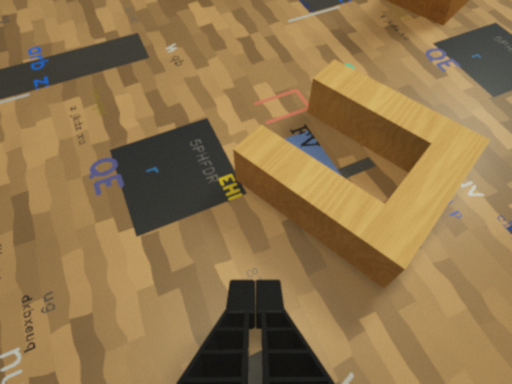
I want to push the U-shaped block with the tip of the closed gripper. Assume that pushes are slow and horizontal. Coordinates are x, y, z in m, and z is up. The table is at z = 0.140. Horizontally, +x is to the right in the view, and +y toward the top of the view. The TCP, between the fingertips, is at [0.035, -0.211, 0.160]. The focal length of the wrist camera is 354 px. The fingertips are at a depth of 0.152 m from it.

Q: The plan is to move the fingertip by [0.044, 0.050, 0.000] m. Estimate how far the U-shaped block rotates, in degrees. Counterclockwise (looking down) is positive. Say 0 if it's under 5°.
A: 0

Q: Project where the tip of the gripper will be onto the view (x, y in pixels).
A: [343, 189]
